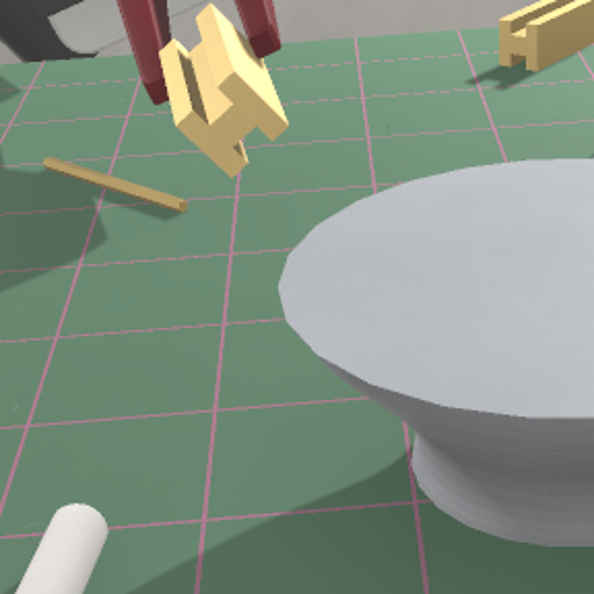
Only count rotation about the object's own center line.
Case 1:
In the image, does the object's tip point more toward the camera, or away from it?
Toward
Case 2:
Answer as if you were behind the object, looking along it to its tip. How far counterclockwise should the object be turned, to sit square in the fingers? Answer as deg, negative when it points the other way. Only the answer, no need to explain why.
19
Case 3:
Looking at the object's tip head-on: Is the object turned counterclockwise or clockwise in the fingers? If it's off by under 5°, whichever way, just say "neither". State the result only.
Counterclockwise
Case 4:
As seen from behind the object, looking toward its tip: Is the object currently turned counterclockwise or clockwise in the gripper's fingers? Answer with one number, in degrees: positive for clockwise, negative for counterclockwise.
19
